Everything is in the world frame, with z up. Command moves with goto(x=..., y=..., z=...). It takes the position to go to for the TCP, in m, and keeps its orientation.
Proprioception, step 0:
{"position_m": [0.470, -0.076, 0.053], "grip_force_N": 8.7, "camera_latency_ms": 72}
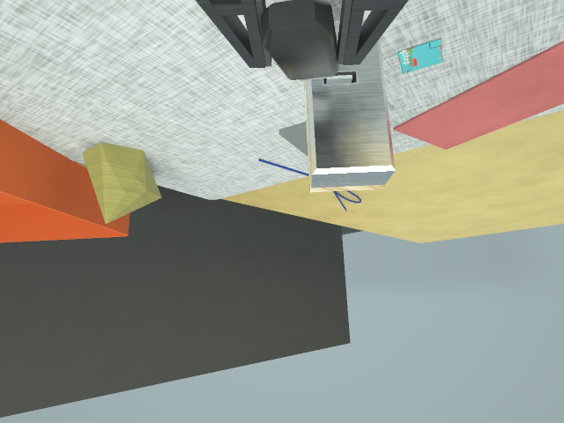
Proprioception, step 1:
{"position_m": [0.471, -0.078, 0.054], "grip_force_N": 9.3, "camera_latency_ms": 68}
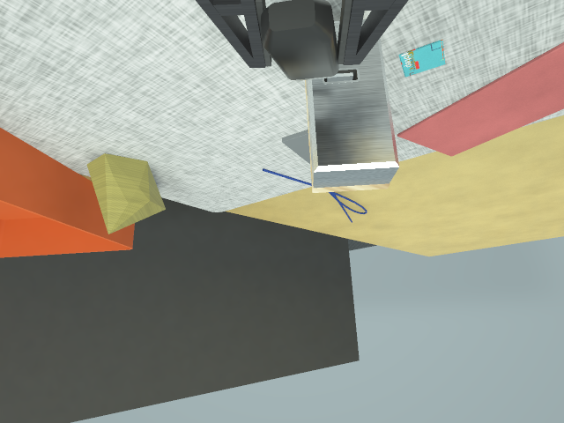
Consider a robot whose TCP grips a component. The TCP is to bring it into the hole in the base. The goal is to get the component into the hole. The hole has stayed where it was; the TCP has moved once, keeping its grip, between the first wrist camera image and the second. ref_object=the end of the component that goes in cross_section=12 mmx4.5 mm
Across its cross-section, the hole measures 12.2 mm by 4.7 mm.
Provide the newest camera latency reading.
68 ms
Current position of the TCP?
[0.471, -0.078, 0.054]
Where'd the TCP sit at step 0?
[0.470, -0.076, 0.053]
